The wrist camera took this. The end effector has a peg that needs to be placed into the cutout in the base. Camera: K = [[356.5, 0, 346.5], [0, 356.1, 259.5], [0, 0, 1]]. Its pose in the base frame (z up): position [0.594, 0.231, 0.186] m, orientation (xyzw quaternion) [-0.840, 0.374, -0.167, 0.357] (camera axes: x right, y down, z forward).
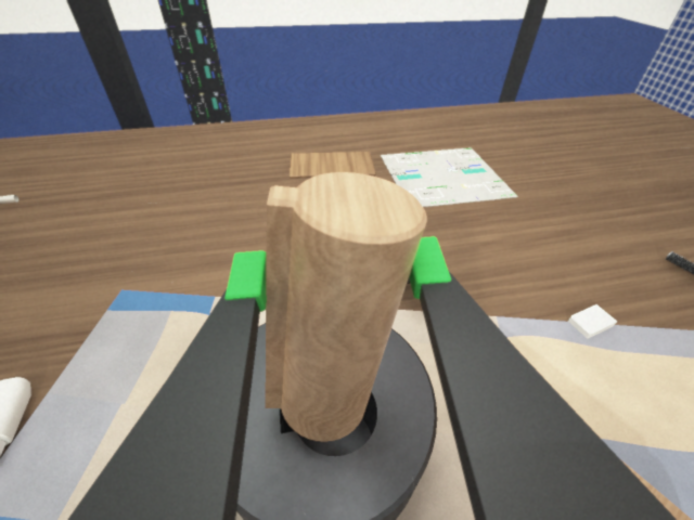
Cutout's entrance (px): x=335, y=410
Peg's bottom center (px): x=323, y=400
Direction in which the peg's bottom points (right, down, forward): [-0.14, 0.78, 0.60]
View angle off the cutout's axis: 24°
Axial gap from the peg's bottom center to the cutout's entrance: 9.6 mm
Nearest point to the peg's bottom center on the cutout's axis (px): x=335, y=400
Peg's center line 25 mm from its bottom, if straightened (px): x=321, y=367
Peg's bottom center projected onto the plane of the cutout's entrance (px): x=323, y=410

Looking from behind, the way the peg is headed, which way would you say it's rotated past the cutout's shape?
Clockwise.

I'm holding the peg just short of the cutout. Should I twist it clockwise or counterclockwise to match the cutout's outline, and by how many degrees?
Counterclockwise, 8 degrees.

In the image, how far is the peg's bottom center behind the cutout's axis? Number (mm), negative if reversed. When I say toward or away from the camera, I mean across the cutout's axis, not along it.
+0.4

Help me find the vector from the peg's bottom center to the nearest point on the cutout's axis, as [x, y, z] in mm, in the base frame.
[3.2, -3.6, 0.0]

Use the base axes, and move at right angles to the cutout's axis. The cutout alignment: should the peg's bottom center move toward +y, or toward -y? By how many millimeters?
-y, 3.6 mm

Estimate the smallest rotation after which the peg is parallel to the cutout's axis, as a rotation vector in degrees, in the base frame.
[-2, -9, 0]

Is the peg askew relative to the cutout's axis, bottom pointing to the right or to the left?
Left

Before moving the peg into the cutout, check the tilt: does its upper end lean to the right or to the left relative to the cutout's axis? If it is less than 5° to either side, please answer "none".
Right

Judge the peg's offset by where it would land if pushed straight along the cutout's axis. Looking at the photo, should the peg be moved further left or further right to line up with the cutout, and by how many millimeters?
Further right, 4.8 mm

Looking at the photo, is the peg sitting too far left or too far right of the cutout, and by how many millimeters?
Too far left, 4.8 mm

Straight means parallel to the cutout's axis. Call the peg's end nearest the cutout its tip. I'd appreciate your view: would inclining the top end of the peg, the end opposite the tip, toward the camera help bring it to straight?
Yes

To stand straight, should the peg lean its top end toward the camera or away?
toward
